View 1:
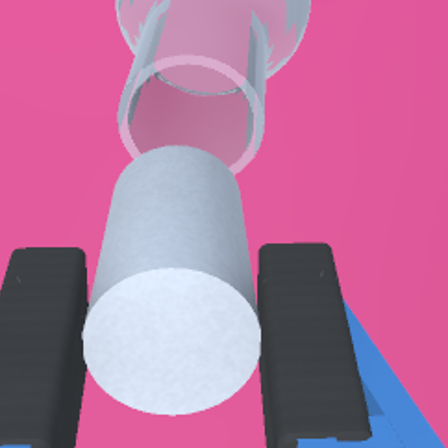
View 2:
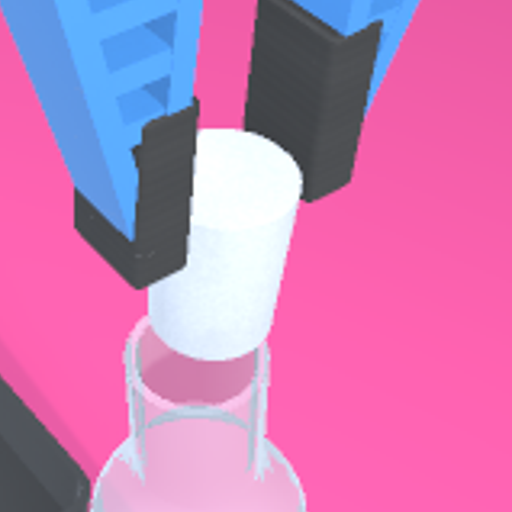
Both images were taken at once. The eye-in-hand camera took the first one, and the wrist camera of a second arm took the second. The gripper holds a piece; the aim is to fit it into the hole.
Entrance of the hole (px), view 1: (190, 122)
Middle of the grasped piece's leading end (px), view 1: (176, 202)
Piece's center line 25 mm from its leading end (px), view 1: (172, 335)
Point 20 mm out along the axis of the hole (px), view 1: (176, 199)
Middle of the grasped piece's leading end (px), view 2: (209, 313)
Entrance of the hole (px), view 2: (196, 355)
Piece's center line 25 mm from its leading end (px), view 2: (223, 184)
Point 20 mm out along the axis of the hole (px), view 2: (195, 271)
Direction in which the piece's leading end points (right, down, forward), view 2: [0.01, 0.72, 0.70]
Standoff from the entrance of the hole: 14.8 mm
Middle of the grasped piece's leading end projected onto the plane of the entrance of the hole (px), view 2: (209, 373)
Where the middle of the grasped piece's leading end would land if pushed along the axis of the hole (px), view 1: (187, 145)
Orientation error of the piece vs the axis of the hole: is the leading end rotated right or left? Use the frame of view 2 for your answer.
Left
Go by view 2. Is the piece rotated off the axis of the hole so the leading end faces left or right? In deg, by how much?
Left, 4 deg
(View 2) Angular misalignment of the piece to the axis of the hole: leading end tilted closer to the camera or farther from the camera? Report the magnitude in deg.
Closer, 3 deg
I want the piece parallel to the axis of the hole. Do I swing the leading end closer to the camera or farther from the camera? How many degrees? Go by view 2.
Farther, 3 deg
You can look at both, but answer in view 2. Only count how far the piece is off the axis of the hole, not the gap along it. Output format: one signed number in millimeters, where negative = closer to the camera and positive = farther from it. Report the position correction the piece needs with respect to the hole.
3.5
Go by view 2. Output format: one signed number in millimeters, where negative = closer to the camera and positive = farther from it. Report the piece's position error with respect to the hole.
-3.5
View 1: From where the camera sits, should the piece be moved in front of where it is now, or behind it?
in front
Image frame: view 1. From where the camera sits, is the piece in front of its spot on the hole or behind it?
behind
